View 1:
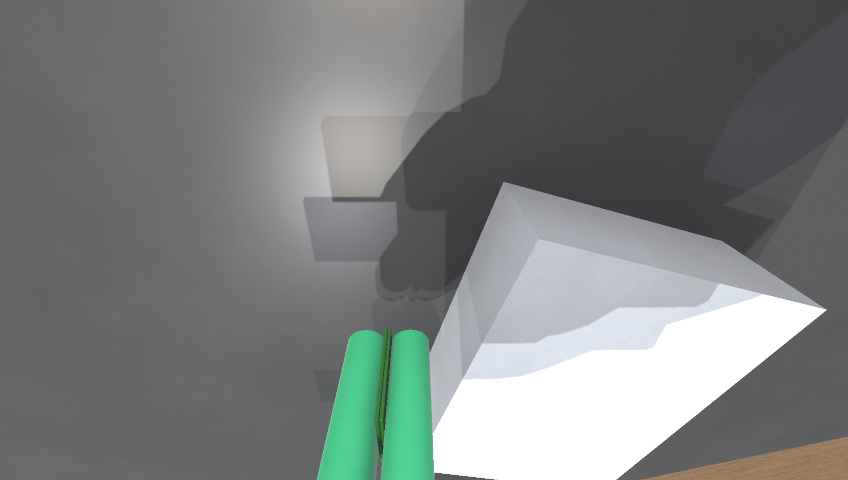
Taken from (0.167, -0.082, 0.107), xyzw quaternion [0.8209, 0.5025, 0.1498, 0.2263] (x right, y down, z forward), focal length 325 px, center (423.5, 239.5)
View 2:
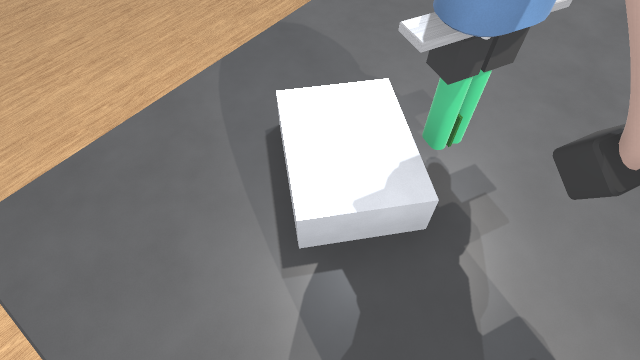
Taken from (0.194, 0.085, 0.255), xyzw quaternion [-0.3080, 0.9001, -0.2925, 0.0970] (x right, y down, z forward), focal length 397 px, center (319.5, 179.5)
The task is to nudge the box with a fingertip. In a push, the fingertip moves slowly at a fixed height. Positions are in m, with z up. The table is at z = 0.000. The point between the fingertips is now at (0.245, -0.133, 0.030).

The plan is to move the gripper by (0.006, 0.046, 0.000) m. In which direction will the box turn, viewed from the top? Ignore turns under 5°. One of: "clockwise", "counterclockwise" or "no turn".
clockwise

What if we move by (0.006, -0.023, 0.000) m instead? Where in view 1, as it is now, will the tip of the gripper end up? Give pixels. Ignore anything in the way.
(344, 377)

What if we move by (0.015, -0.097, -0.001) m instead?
(214, 437)
